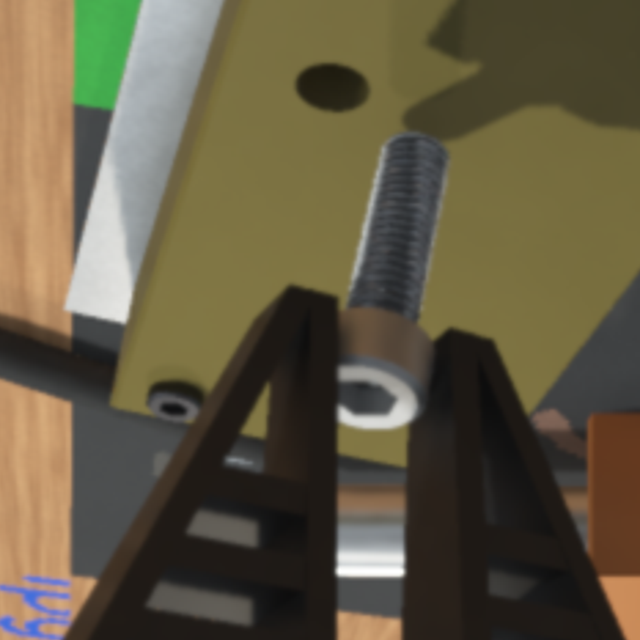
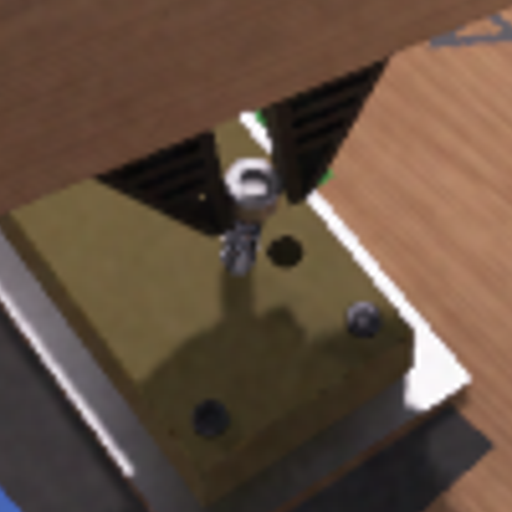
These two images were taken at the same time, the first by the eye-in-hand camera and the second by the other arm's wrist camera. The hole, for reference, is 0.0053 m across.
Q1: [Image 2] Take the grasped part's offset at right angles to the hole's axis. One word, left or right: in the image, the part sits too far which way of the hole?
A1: left
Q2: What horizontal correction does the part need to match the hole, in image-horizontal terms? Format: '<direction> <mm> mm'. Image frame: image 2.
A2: right 6.8 mm
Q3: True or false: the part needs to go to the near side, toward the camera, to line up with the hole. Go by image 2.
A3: False
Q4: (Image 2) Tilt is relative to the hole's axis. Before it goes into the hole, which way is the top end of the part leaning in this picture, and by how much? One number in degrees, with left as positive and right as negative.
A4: -7.1°
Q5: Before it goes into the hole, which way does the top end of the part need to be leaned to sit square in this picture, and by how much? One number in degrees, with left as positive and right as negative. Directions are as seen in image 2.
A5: 7.1°
